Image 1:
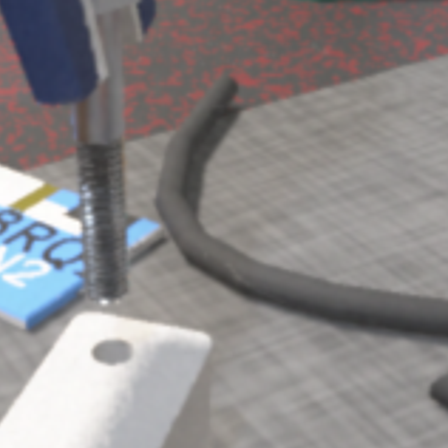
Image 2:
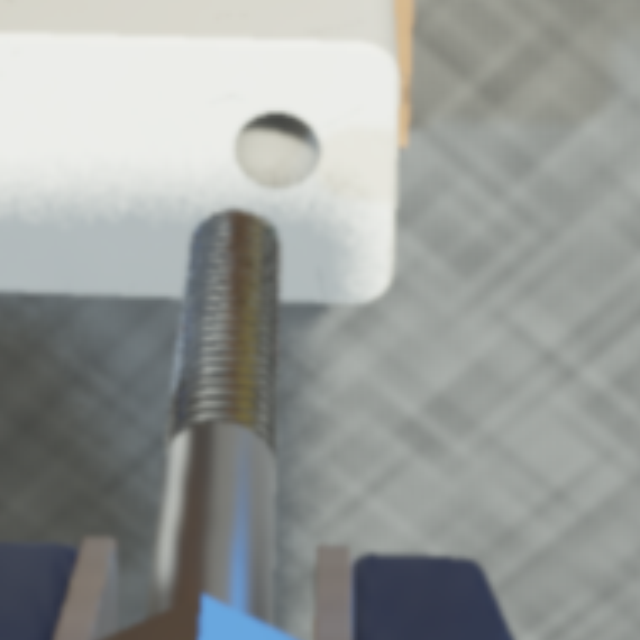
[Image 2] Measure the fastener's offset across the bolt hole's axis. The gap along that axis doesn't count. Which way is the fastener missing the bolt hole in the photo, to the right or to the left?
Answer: It's missing it to the left.
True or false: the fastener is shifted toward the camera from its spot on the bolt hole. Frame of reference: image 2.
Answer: False
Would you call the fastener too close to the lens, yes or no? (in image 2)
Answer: No
